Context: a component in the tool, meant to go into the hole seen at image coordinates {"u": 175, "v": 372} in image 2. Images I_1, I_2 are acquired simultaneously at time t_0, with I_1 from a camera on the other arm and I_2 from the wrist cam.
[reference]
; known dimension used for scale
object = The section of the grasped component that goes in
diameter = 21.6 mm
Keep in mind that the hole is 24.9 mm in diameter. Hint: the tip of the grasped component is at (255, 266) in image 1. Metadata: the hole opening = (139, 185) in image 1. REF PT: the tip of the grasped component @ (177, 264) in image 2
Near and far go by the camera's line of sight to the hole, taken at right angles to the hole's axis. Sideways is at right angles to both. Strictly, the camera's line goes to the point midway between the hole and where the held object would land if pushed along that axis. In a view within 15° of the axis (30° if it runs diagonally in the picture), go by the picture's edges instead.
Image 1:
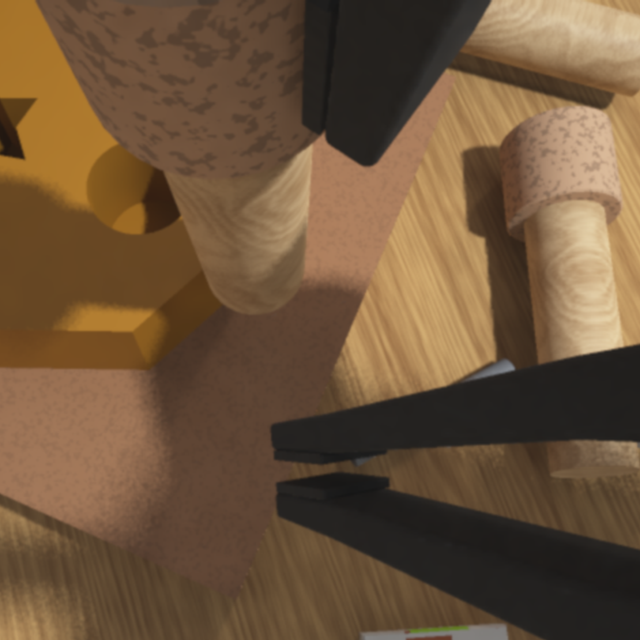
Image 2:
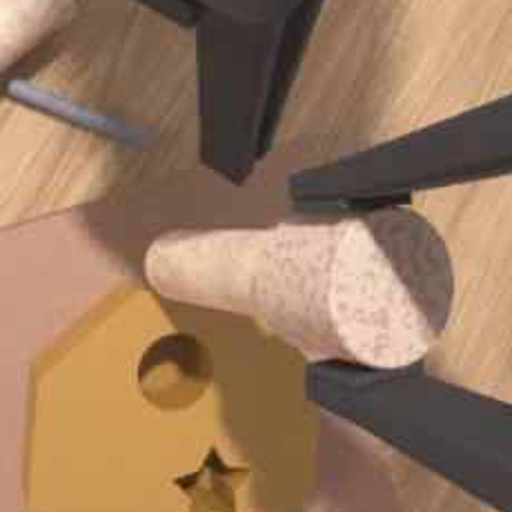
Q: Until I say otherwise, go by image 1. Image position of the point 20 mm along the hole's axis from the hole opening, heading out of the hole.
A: (125, 130)
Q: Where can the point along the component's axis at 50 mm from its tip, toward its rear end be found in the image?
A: (237, 155)
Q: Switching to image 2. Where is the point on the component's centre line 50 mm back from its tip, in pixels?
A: (259, 273)
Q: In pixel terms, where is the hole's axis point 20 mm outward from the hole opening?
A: (194, 387)
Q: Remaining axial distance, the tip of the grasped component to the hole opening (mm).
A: 4.2 mm
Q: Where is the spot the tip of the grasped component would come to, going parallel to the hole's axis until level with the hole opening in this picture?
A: (174, 263)
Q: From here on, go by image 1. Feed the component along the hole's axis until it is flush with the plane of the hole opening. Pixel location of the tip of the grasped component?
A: (254, 274)
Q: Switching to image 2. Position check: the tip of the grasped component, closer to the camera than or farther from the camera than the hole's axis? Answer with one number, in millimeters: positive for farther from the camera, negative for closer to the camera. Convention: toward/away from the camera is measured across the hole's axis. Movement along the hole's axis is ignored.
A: -18.6
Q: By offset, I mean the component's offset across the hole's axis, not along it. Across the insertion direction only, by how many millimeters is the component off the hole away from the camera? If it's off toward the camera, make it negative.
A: -18.6 mm
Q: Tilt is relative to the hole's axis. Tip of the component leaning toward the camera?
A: Yes
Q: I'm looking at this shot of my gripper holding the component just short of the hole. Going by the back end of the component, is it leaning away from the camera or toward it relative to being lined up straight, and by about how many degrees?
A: Away from the camera, 6°
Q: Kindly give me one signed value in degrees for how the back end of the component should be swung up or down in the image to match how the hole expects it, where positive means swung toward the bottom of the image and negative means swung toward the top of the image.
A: +6°
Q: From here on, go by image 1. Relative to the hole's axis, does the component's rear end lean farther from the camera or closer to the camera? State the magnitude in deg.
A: Closer, 7°
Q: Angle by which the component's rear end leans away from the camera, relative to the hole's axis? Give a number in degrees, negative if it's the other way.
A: -7
